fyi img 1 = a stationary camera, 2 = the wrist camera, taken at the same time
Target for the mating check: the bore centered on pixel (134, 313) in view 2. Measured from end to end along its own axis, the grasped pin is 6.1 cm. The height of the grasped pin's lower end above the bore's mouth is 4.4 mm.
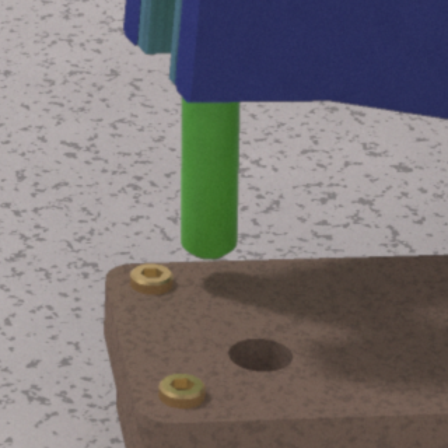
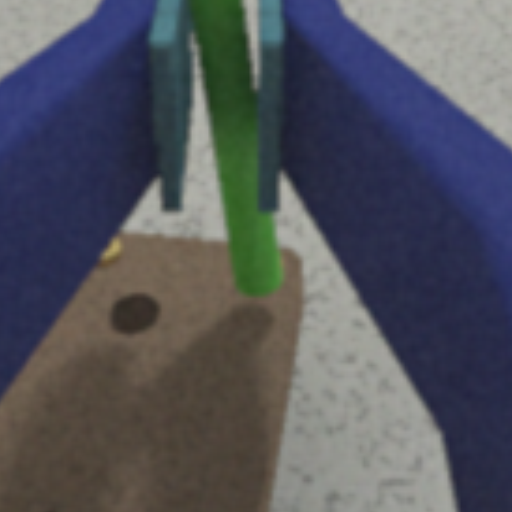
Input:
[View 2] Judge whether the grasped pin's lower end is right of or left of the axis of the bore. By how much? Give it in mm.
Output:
Right, 18.1 mm

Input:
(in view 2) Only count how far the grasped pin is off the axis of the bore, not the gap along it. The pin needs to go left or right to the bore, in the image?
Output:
Left

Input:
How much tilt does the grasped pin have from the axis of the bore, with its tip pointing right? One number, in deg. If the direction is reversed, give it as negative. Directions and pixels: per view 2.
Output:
+3.1

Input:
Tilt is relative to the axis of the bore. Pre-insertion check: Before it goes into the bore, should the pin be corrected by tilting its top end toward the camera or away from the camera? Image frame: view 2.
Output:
Its top end should be tilted 4.4° toward the camera.

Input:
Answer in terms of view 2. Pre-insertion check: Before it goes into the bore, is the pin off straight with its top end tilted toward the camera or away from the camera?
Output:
Its top end is tilted 4.4° away from the camera.
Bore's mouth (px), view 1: (260, 355)
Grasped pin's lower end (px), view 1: (209, 249)
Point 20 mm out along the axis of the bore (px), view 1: (271, 202)
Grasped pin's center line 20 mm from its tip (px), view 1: (210, 106)
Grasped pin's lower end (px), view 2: (259, 285)
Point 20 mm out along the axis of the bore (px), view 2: (116, 204)
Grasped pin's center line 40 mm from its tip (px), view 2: (221, 31)
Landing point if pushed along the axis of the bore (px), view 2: (260, 308)
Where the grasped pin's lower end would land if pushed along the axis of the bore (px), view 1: (207, 280)
